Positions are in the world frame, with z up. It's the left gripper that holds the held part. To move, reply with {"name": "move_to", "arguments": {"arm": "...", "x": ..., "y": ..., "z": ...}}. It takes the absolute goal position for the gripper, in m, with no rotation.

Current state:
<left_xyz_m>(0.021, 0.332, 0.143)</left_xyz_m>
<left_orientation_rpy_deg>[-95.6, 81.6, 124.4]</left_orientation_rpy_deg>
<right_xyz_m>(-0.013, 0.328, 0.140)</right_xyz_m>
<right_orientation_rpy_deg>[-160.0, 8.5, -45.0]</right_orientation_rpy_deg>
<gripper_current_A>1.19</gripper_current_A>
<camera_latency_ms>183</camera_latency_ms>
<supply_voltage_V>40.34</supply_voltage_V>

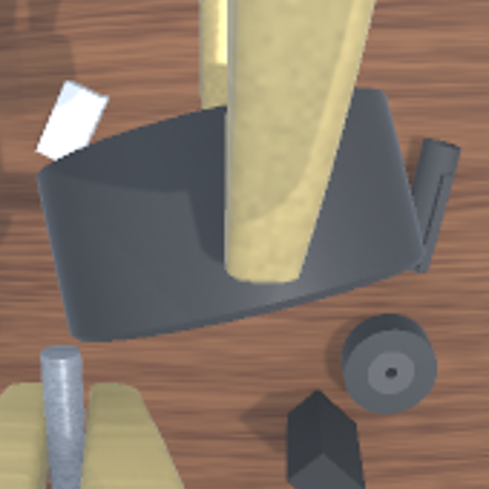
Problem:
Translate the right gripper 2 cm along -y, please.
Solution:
{"name": "move_to", "arguments": {"arm": "right", "x": -0.013, "y": 0.308, "z": 0.140}}
